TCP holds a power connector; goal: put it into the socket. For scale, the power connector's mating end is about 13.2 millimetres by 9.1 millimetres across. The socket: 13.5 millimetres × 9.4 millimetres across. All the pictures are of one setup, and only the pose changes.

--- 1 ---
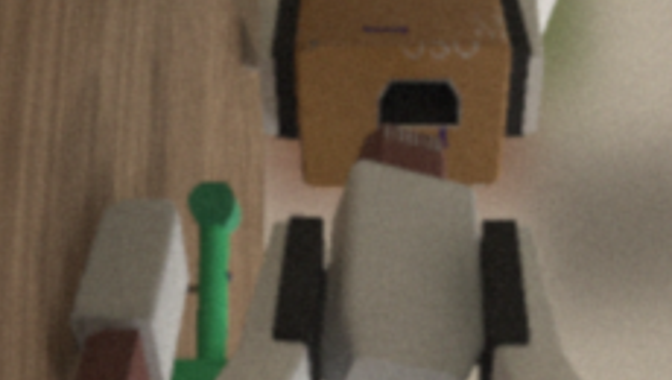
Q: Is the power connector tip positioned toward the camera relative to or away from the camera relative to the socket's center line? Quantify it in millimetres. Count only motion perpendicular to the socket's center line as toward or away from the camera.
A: toward, 0.4 mm
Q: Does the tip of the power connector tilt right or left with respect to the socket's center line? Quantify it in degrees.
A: right, 2.3 degrees
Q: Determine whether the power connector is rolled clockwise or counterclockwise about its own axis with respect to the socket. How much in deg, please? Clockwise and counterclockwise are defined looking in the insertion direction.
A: clockwise, 16.5 degrees
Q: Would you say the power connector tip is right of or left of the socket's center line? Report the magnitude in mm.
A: left, 3.0 mm
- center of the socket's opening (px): (419, 103)
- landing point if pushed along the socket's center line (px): (401, 102)
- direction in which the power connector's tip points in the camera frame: [-0.01, -0.47, 0.88]
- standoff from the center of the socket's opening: 13.3 mm

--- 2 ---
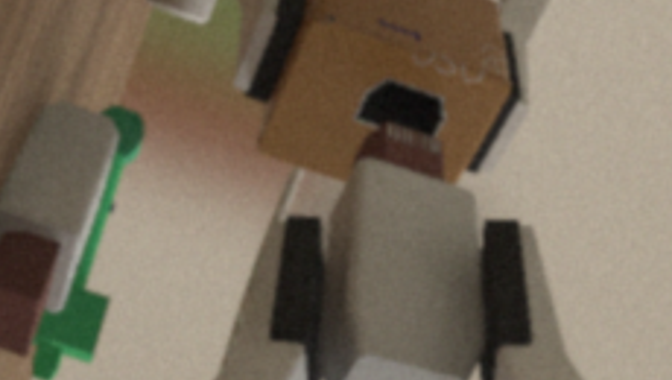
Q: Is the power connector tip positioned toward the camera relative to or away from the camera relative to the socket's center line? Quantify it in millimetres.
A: 0.0 mm
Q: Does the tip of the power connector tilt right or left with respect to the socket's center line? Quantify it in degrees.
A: 0.0 degrees
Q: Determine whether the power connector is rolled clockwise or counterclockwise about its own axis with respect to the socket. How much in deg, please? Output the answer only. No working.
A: 0.0 degrees
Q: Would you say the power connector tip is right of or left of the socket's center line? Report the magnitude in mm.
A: 0.0 mm
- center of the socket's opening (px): (403, 110)
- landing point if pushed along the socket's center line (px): (403, 110)
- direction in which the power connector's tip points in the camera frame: [-0.01, -0.47, 0.88]
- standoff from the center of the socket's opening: 11.2 mm
